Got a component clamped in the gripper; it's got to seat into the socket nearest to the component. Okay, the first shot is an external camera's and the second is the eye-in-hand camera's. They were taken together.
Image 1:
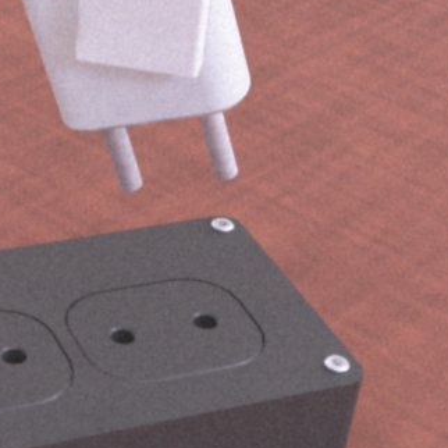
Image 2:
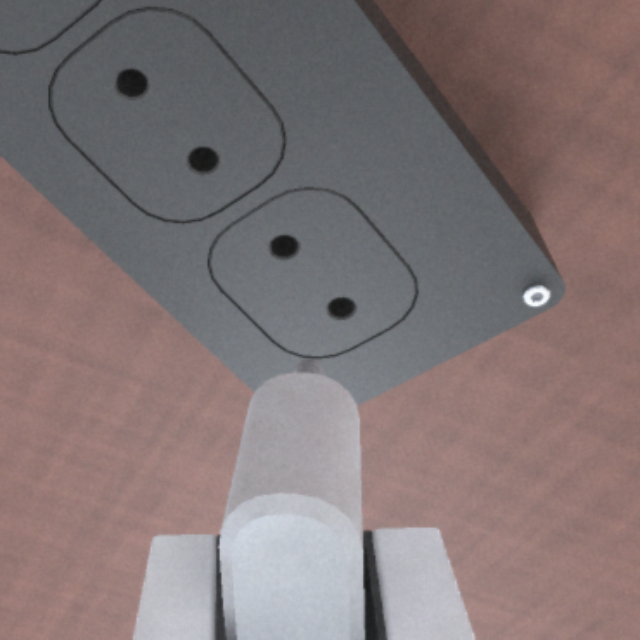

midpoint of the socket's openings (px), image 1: (164, 328)
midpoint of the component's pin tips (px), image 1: (178, 181)
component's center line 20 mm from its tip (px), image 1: (153, 94)
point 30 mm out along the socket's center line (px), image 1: (181, 207)
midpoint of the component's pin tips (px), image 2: (311, 425)
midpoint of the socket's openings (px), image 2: (313, 278)
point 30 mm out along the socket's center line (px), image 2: (327, 392)
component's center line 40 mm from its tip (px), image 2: (298, 593)
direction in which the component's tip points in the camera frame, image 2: [0.17, -0.27, 0.95]
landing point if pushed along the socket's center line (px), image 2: (297, 276)
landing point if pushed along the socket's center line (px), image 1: (158, 335)
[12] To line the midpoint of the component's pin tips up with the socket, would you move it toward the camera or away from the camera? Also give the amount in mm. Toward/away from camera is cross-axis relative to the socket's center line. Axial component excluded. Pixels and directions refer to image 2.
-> away, 1 mm
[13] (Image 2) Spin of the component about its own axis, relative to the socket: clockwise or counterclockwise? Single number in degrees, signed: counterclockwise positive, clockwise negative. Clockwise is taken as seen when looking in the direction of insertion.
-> -34
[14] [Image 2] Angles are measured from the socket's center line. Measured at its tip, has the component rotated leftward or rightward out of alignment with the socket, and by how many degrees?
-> Rightward, 5°
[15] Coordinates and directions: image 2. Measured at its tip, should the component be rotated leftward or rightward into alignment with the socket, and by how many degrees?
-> Leftward, 5°
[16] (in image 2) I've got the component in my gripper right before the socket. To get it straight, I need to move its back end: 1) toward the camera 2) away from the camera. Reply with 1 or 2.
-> 2
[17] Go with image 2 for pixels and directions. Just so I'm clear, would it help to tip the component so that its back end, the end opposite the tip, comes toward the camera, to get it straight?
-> No
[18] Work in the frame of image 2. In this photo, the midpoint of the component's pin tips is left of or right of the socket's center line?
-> left
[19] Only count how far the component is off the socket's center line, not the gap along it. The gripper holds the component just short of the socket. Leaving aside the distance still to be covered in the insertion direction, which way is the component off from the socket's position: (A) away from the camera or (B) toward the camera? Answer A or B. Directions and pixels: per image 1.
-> B
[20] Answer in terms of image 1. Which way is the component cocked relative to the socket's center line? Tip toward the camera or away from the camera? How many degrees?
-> away, 4°
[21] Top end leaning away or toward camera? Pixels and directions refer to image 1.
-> toward
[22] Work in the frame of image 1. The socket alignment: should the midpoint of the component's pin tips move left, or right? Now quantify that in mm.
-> right, 1 mm
